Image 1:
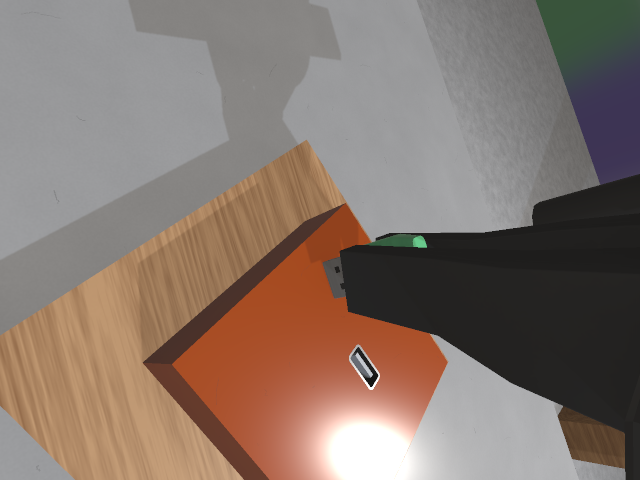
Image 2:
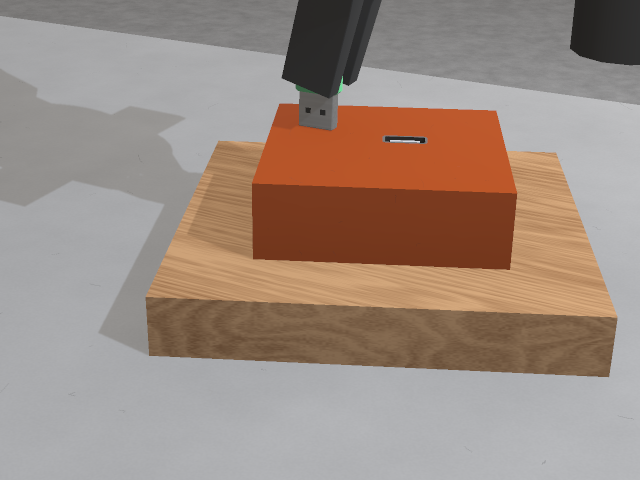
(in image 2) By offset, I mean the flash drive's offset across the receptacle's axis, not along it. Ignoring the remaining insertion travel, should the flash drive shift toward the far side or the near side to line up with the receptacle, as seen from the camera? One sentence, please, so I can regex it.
It should shift toward the near side.
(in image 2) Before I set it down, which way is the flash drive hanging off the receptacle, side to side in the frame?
Left
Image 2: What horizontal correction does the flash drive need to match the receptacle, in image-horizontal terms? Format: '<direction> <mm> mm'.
right 28.2 mm
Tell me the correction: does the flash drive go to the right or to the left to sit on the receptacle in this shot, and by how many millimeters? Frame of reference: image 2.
To the right, 28.2 millimeters
